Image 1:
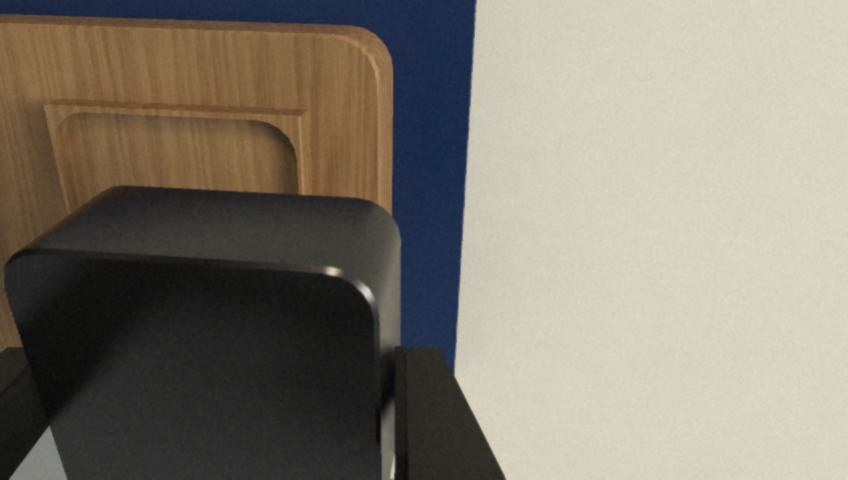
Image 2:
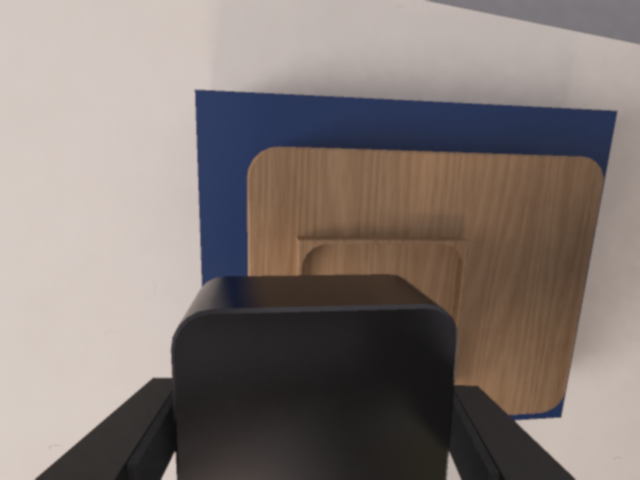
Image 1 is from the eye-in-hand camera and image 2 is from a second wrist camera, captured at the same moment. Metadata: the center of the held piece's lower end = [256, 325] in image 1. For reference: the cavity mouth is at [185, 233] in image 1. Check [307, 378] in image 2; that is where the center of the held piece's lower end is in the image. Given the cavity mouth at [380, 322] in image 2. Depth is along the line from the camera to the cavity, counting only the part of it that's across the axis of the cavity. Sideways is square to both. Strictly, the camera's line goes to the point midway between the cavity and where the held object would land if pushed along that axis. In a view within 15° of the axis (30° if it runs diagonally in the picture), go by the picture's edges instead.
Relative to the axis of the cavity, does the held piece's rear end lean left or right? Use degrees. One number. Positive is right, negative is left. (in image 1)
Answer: 1.9
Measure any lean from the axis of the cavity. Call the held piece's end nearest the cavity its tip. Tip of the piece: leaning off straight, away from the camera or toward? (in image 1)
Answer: Toward
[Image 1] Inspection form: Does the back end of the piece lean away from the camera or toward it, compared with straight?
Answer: The back end leans 2.3° away from the camera.
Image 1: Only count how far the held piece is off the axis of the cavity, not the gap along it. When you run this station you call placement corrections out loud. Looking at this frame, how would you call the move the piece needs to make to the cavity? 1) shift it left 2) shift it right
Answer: 1
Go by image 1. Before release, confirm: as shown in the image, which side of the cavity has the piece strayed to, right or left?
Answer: Right
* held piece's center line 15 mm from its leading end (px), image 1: [228, 373]
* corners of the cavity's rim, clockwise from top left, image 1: [48, 110], [294, 122], [307, 343], [95, 326]
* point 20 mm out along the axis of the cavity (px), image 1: [147, 268]
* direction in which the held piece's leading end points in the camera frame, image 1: [0.11, -0.46, 0.88]
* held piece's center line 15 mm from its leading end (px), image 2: [313, 410]
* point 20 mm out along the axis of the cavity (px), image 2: [397, 348]
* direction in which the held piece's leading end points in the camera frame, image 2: [-0.13, -0.16, 0.98]
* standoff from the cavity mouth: 37 mm
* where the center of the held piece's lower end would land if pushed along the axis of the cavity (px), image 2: [297, 320]
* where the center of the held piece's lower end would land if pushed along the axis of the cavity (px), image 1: [305, 247]
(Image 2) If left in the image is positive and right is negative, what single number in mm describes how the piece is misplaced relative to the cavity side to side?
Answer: +28 mm
